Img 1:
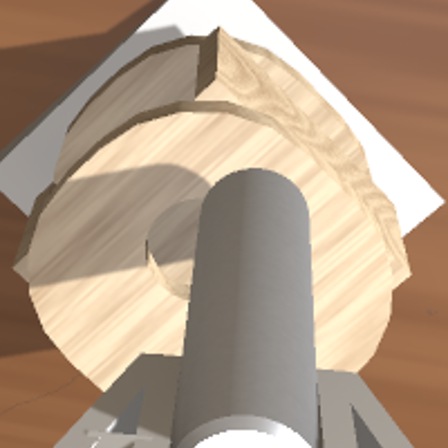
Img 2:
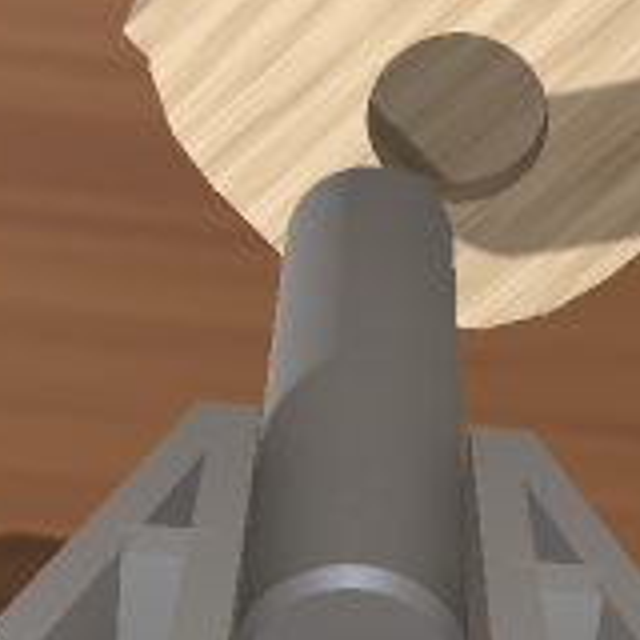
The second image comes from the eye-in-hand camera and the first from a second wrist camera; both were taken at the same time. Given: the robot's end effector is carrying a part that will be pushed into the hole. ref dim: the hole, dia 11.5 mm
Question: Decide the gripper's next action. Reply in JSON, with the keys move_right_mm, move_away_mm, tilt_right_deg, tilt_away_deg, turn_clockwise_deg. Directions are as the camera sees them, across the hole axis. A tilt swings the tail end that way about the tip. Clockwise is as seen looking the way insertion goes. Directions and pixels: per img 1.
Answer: {"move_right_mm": -5.1, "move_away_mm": 6.2, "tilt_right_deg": 1, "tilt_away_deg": 0, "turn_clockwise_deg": 0}
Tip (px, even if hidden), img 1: [254, 216]
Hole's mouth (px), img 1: [201, 251]
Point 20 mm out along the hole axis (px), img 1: [195, 343]
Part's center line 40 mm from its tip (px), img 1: [245, 432]
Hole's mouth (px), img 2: [457, 119]
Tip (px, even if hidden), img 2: [369, 239]
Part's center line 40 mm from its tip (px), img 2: [354, 586]
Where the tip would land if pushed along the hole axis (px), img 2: [373, 206]
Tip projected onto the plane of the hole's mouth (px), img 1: [254, 195]
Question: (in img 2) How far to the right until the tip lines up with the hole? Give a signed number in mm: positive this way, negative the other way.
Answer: 5.0
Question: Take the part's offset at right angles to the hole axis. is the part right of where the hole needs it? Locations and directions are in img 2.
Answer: no
